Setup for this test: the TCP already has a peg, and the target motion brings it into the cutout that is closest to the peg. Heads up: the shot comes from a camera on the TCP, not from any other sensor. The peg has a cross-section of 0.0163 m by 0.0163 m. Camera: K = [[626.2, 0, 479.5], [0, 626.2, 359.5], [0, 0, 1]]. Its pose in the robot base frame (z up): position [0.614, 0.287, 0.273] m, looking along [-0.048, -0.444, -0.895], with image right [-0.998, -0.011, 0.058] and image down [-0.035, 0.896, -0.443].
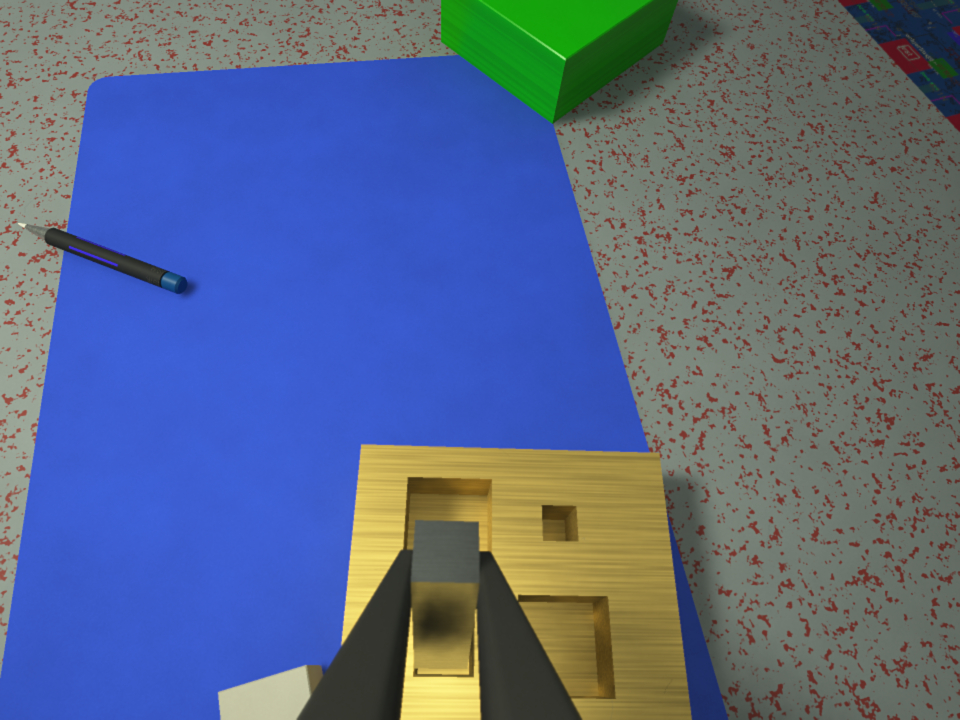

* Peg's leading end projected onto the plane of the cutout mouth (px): (441, 643)
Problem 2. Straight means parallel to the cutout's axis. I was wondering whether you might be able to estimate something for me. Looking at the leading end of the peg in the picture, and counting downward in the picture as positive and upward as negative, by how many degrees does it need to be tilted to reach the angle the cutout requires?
-18°
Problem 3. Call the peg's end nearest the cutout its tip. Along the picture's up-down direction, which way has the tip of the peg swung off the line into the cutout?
Downward
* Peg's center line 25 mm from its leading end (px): (443, 608)
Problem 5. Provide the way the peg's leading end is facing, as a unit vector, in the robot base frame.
[0.00, 0.30, -0.95]
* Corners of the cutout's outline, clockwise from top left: (418, 613), (472, 614), (472, 675), (415, 674)
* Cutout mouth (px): (444, 643)
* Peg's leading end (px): (441, 641)
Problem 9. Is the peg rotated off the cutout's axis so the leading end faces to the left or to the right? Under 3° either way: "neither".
neither
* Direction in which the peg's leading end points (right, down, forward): [-0.06, 0.69, 0.72]
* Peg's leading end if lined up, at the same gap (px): (445, 642)
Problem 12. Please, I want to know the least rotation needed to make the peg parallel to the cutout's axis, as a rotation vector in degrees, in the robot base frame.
[-18, 0, 0]
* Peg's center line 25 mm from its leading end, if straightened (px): (441, 637)
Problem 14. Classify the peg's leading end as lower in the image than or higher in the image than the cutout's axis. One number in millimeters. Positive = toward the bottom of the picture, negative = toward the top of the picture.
-0.2
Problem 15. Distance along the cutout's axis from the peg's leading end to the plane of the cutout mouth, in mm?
Unclear from nearly end-on: probably 1 to 25 mm. A look from the side would settle it.
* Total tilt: 18°
